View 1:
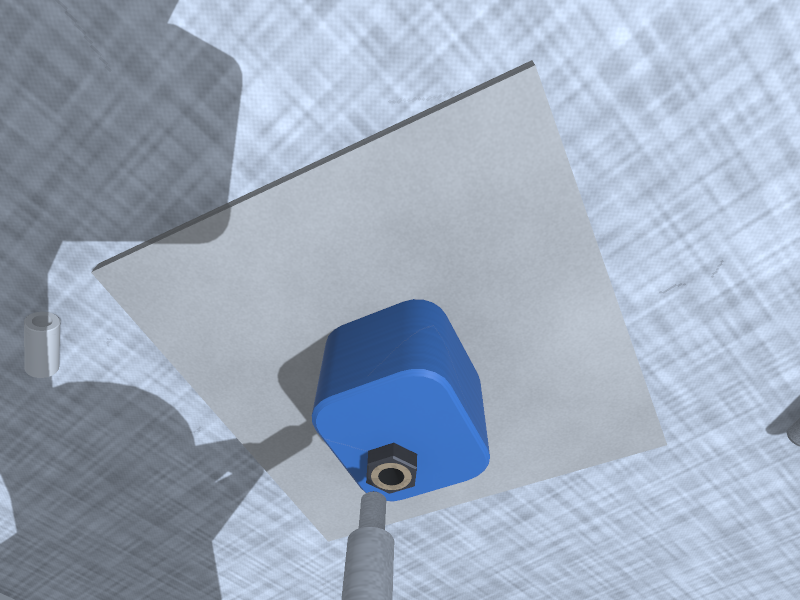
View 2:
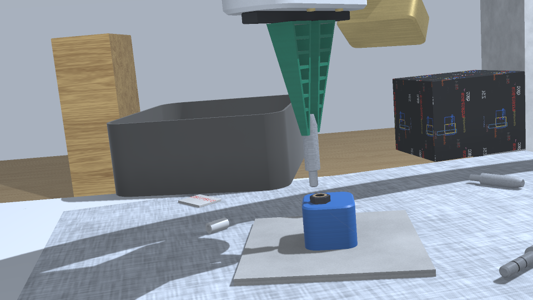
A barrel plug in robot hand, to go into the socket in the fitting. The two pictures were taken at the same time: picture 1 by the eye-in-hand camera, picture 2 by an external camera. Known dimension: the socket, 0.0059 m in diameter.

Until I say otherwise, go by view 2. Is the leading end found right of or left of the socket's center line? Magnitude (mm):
left, 3 mm
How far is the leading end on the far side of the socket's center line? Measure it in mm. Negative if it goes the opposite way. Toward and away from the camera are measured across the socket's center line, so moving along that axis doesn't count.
2
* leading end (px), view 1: [373, 497]
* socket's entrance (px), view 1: [391, 476]
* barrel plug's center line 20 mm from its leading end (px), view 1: [368, 582]
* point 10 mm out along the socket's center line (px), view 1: [389, 514]
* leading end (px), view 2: [314, 186]
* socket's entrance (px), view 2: [319, 195]
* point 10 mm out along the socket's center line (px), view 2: [318, 179]
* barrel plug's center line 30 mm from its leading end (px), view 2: [310, 139]
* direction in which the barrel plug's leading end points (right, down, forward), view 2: [0.09, 0.98, 0.17]
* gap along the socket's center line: 6 mm
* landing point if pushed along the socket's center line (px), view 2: [314, 194]
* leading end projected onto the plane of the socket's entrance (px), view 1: [375, 476]
